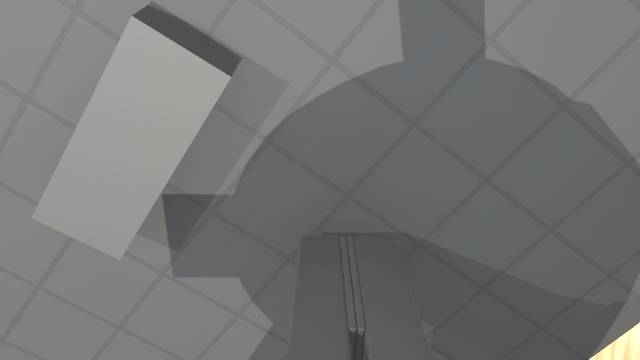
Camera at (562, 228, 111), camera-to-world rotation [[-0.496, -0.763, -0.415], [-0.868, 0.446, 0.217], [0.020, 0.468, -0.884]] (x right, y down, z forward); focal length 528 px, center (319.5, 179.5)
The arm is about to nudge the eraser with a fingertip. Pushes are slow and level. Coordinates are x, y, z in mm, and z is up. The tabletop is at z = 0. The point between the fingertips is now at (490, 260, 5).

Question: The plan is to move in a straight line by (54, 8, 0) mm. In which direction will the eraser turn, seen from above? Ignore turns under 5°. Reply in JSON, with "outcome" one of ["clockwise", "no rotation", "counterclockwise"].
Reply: {"outcome": "counterclockwise"}
